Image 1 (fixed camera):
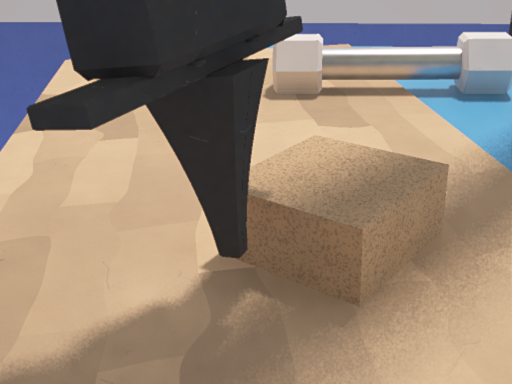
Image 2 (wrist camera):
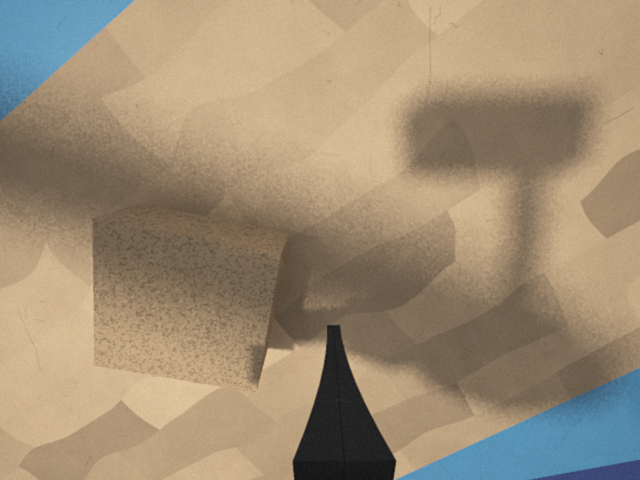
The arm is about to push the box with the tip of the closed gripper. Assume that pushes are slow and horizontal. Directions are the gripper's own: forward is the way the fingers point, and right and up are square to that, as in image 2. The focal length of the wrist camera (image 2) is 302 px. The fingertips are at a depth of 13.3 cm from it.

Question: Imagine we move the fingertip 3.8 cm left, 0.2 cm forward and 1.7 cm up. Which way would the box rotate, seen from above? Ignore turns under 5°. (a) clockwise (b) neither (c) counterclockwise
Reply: c
